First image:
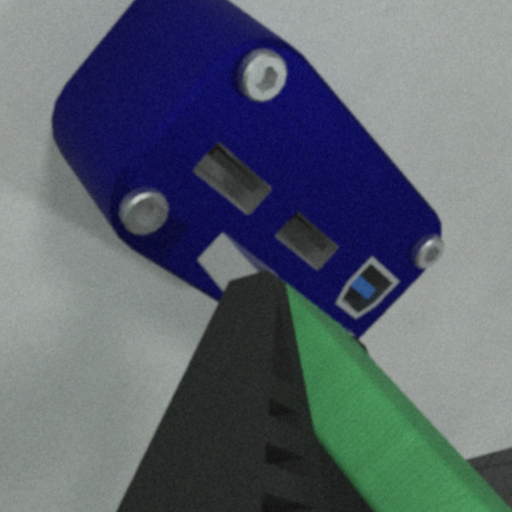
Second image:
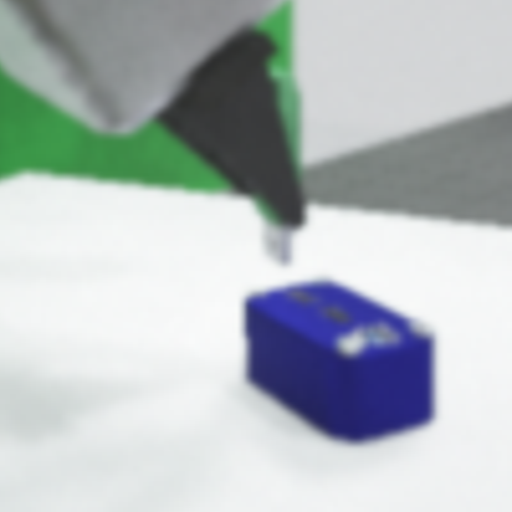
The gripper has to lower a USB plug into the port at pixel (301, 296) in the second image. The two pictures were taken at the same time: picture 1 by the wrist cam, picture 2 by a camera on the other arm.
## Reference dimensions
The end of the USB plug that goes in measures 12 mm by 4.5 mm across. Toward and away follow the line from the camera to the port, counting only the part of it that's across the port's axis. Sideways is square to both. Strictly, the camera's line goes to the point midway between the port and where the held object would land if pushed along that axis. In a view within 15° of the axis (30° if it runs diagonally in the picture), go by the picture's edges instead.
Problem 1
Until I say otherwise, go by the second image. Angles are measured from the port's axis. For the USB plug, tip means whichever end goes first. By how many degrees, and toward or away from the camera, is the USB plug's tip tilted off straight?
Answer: 2.6 degrees, away from the camera.
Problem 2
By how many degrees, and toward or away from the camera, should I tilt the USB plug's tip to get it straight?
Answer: 2.6 degrees, toward the camera.
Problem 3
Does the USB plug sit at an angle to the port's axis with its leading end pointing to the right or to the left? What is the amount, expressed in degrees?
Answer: 1.3° left
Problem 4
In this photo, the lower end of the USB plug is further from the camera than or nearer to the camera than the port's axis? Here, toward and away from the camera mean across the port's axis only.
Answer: Nearer
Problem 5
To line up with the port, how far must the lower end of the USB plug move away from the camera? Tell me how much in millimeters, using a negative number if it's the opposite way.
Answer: 3
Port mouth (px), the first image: (234,180)
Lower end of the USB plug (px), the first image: (236,265)
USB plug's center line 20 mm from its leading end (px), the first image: (328,372)
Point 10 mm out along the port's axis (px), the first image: (271,219)
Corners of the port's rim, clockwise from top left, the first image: (218,140), (272,188), (248,215), (192,170)
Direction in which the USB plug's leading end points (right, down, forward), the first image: [-0.51, -0.61, 0.60]
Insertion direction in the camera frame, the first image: [-0.48, -0.60, 0.64]
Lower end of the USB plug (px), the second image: (277,261)
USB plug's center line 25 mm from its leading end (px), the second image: (277,172)
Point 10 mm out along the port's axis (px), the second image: (300,261)
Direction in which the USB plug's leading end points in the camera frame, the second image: [-0.03, 0.96, 0.28]
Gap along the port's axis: 11 mm
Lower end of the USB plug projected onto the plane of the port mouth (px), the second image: (278,300)
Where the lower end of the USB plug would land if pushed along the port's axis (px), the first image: (197,218)
